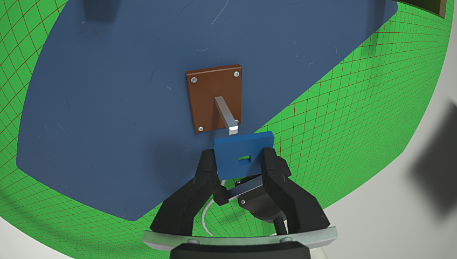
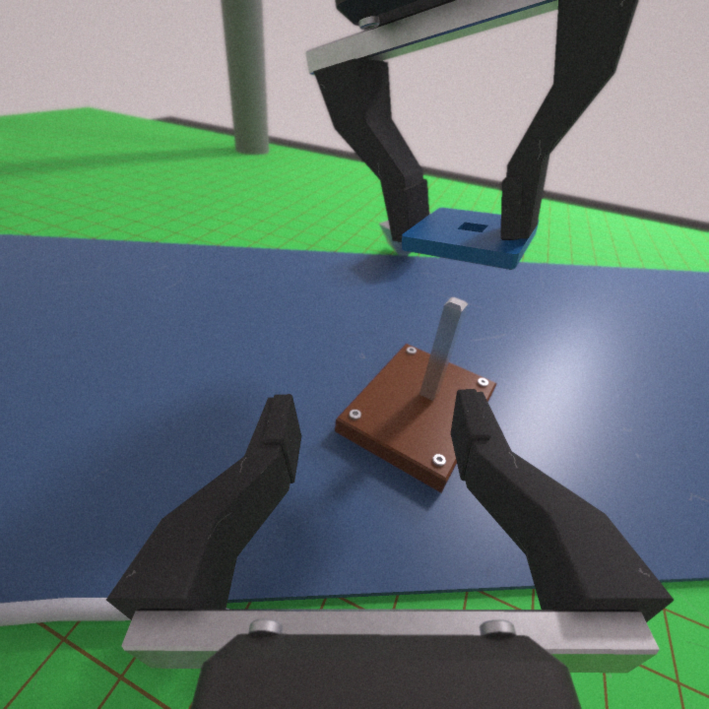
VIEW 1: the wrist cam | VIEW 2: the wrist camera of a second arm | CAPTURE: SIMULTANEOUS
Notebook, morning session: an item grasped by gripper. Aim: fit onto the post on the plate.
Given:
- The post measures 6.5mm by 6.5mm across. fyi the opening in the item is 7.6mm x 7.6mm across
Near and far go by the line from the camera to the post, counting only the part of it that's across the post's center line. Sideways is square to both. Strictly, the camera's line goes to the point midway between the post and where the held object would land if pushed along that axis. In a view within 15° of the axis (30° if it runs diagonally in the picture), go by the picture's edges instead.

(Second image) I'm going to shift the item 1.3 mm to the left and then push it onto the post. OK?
Not yet. That move goes the wrong way. Swing the item's tail end 8 degrees to the right, pivoting on its leading end. Roll it 2 degrees clockwise, as seen from its tail end. Shift the item 1.3 mm to the right. Then slide it straight on.
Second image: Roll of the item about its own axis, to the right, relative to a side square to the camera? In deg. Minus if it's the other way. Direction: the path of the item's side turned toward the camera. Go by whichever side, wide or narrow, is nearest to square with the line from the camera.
-14
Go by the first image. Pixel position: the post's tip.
[234, 131]
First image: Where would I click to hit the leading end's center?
[243, 155]
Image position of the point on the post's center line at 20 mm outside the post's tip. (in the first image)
[244, 151]
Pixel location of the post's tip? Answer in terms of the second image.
[457, 301]
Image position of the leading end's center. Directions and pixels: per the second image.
[470, 241]
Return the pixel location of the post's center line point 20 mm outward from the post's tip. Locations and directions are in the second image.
[473, 247]
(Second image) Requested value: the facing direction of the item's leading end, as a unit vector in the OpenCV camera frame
[0.03, 0.81, 0.59]
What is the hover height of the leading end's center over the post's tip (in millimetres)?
21.9
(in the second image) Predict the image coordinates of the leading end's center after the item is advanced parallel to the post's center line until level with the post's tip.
[453, 300]
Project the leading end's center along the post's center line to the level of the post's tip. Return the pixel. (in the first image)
[232, 132]
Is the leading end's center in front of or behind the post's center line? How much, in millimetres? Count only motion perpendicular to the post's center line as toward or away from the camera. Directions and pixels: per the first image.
0.1 mm behind
